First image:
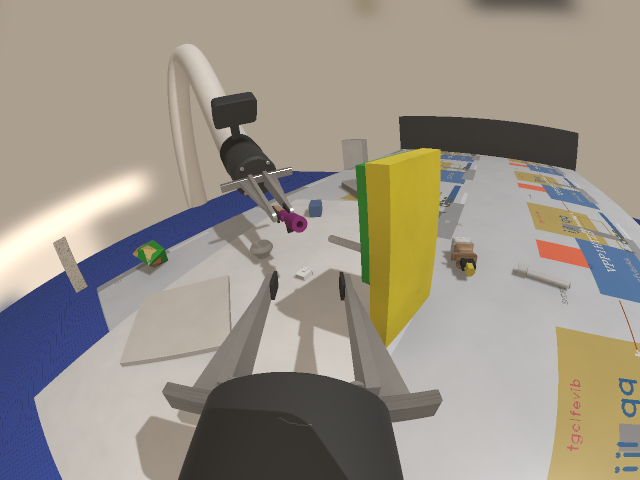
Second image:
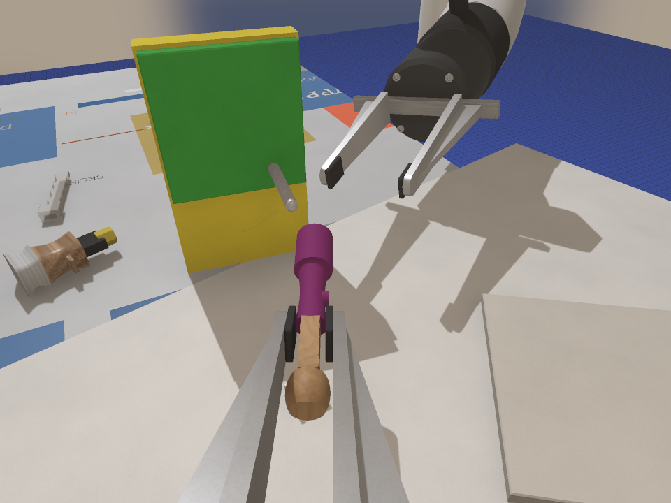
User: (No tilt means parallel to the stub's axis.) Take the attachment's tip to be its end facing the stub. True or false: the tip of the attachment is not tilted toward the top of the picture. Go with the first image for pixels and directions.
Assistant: True
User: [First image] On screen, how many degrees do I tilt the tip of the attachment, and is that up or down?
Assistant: 6°, up
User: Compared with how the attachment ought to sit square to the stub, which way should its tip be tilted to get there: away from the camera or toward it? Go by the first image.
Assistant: Away from the camera
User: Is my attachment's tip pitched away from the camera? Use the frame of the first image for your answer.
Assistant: No.
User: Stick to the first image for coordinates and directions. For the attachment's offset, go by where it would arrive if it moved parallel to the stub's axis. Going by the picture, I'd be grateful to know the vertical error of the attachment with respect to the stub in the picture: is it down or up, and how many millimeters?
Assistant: Up, 3.3 mm
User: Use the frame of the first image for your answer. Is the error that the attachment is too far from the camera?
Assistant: No
